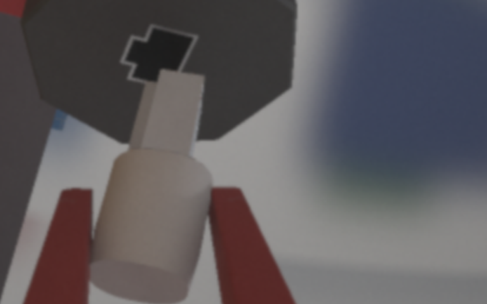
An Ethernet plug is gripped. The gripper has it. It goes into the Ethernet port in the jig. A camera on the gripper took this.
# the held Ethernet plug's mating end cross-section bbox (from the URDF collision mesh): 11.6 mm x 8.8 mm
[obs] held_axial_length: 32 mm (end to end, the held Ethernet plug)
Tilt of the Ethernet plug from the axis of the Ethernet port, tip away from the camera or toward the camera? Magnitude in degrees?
toward, 4.1°

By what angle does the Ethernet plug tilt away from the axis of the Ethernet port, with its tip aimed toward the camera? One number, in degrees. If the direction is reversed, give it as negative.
4.1

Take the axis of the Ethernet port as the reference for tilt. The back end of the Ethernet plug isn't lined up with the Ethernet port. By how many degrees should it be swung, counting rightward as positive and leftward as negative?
+10.3°

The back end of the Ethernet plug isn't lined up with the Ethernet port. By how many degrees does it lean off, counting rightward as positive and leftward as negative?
-10.3°

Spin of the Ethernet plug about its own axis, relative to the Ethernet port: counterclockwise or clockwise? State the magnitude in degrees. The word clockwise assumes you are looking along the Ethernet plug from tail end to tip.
counterclockwise, 16.5°

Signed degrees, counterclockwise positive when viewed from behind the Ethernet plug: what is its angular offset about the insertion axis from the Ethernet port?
+16.5

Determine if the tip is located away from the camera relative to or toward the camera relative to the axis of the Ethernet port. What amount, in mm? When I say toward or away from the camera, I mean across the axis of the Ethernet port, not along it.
away, 0.4 mm

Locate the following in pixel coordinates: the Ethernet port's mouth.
x=161, y=58

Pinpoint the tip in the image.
x=181, y=95

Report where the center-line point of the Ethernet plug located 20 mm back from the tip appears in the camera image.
x=156, y=205

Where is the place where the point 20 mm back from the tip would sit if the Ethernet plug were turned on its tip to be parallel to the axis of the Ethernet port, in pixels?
x=182, y=201

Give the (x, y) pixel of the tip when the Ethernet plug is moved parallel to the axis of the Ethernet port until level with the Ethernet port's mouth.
x=180, y=59
